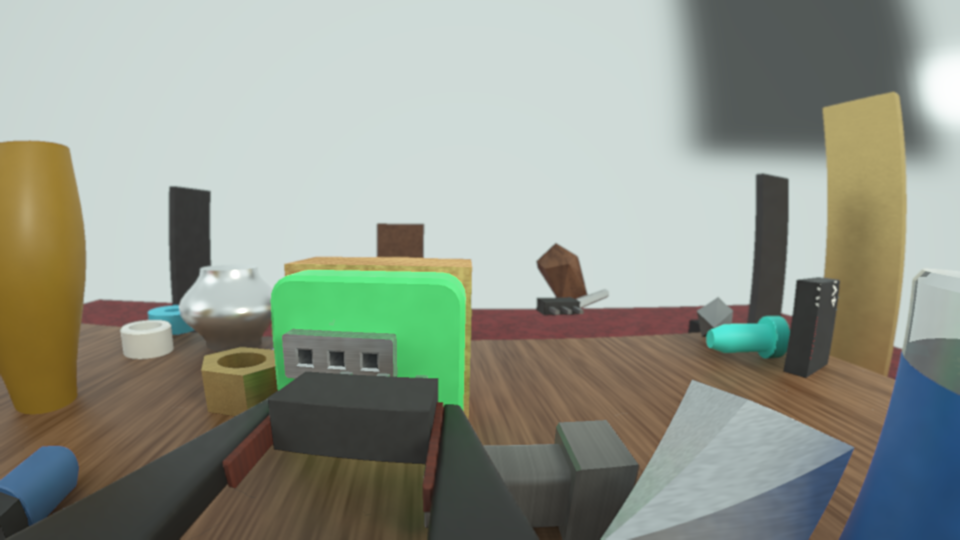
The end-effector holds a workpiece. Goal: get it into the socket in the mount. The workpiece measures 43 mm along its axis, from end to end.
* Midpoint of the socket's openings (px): (336, 359)
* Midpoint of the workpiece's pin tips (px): (384, 379)
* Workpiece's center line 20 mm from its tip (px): (369, 399)
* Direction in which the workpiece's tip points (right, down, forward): [0.02, -0.05, 1.00]
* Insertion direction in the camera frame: [0.01, -0.12, 0.99]
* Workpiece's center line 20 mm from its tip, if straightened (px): (370, 404)
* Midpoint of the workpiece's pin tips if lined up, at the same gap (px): (325, 371)
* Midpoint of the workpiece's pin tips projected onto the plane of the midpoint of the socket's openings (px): (390, 366)

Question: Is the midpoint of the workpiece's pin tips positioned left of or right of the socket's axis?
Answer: Right

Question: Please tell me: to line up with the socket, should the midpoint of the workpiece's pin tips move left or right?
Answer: Left

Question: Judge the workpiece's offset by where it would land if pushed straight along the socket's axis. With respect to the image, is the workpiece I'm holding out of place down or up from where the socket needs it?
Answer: down

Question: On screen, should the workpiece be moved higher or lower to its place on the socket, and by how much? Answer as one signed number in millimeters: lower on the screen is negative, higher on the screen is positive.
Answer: +1.7 mm

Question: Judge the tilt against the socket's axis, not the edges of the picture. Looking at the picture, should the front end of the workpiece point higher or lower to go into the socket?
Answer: higher

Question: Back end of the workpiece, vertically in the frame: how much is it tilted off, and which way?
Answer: 4°, up
